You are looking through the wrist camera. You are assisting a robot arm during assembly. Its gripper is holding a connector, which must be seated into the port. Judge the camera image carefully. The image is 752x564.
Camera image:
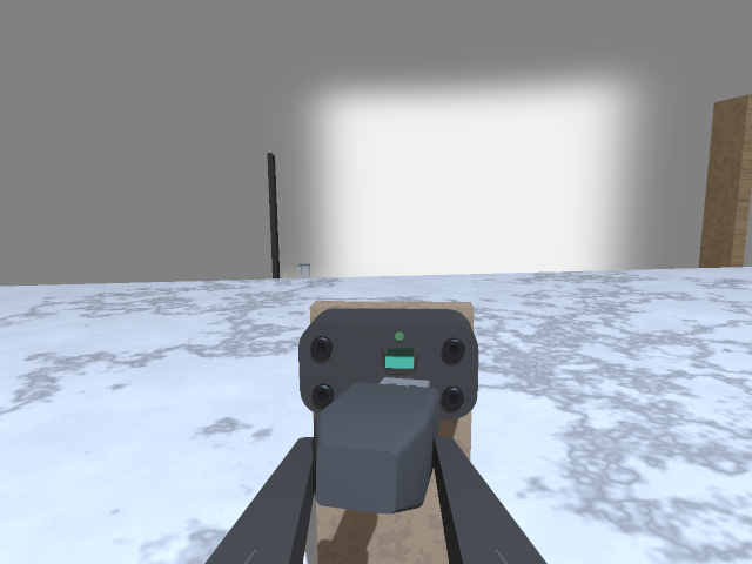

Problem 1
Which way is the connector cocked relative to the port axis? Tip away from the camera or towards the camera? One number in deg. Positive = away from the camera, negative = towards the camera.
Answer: 7.5
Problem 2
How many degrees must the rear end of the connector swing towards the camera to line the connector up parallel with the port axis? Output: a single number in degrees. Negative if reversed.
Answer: -7.5
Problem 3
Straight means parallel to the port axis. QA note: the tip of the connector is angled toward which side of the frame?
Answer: Right
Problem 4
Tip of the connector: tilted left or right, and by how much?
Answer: Right by 8.3°
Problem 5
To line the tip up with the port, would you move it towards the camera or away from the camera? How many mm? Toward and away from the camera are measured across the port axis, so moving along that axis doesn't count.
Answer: 1.9 mm away
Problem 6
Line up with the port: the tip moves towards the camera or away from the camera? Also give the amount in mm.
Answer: 1.9 mm away
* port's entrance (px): [399, 364]
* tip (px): [406, 399]
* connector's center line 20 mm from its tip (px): [384, 433]
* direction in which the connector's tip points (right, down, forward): [0.21, -0.02, 0.98]
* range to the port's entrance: 11.8 cm
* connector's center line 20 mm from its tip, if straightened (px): [403, 454]
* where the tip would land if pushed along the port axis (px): [409, 357]
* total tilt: 11.2°
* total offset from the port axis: 2.8 mm
